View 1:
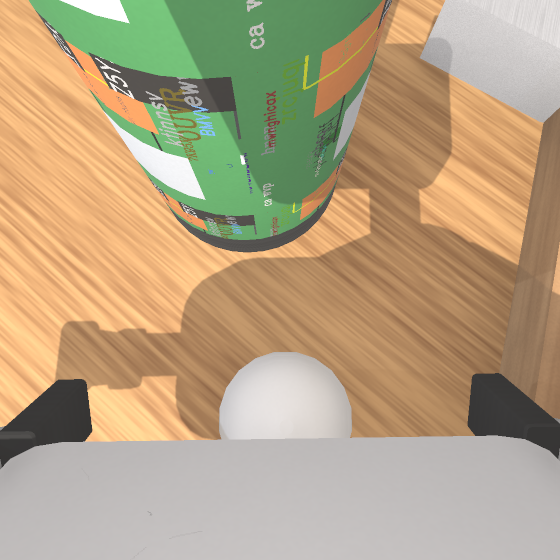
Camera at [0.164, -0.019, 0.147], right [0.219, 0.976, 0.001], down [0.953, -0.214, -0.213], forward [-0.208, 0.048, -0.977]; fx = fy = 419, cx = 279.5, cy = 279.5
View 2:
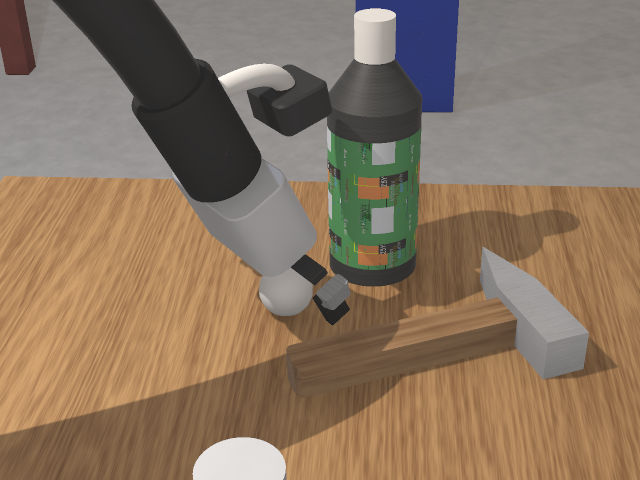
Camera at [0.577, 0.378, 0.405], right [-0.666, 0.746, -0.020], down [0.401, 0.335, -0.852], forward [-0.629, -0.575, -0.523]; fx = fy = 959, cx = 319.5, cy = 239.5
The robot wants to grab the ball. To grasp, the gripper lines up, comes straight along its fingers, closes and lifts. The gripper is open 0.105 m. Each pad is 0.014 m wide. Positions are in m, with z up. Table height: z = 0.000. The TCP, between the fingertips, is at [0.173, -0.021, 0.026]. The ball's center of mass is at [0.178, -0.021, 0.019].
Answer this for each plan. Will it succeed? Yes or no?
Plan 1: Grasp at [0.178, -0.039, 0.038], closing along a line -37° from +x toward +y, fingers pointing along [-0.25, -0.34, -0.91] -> No
